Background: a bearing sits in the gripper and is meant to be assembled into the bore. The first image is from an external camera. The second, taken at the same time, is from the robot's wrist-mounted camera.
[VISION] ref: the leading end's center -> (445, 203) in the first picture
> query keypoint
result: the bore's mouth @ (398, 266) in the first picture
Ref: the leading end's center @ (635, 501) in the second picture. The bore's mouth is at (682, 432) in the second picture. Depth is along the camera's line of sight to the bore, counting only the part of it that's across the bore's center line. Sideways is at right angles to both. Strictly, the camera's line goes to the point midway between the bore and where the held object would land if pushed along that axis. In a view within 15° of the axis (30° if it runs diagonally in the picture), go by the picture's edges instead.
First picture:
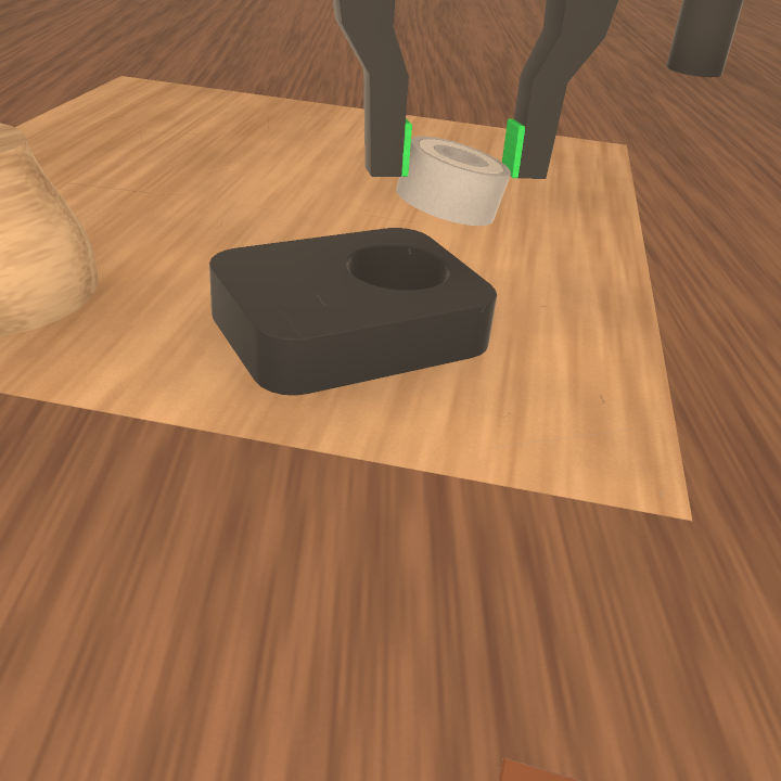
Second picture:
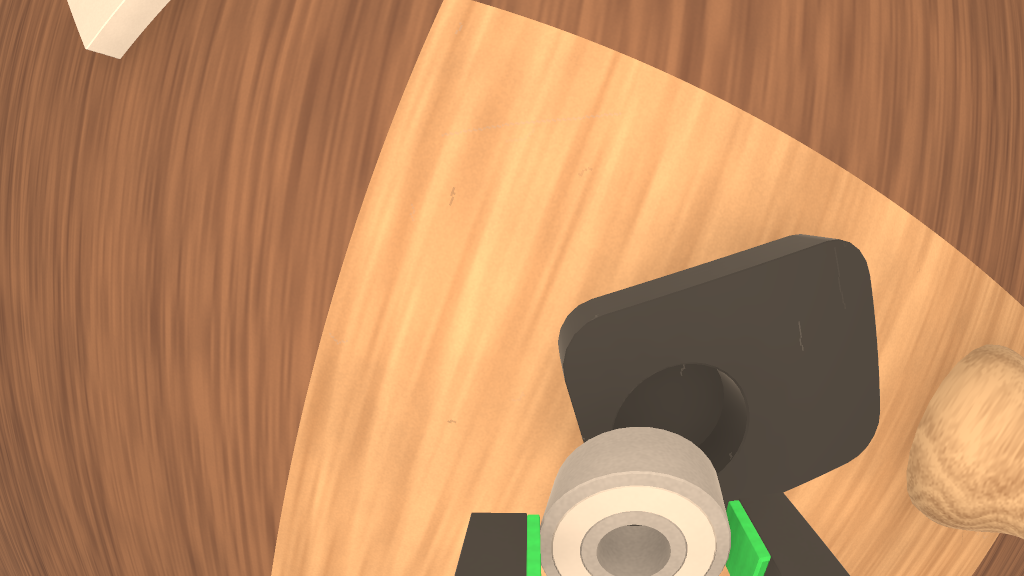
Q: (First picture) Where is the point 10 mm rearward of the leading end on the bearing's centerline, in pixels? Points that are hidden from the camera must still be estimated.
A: (454, 174)
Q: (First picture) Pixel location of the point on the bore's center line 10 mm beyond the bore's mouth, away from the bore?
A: (401, 237)
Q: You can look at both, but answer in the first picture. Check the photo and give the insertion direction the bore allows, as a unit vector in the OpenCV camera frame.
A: [-0.08, 0.83, 0.56]
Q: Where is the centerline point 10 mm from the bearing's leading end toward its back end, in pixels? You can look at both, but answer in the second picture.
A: (634, 531)
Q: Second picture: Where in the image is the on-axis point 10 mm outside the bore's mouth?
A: (695, 452)
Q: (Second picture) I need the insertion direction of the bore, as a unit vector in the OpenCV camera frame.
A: [0.03, -0.16, 0.99]
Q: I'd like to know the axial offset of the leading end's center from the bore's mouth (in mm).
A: 19.6
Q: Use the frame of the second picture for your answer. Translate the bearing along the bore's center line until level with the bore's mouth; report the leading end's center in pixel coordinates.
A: (619, 454)
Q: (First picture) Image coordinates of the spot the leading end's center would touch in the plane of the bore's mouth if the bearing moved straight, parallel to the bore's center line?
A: (438, 259)
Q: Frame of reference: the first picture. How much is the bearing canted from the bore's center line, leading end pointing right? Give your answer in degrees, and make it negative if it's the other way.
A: -11
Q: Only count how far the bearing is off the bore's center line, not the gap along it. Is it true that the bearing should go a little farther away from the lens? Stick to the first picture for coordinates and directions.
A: No
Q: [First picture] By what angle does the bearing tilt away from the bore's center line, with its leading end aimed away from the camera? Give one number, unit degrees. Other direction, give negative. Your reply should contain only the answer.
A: -4
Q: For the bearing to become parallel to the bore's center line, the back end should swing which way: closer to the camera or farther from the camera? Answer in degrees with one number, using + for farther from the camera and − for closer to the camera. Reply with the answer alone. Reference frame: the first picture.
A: -4
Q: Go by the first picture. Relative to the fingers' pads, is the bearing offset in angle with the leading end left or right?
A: Left
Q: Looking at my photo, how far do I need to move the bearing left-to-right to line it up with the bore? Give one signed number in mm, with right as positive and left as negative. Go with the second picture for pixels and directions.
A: +15.3 mm
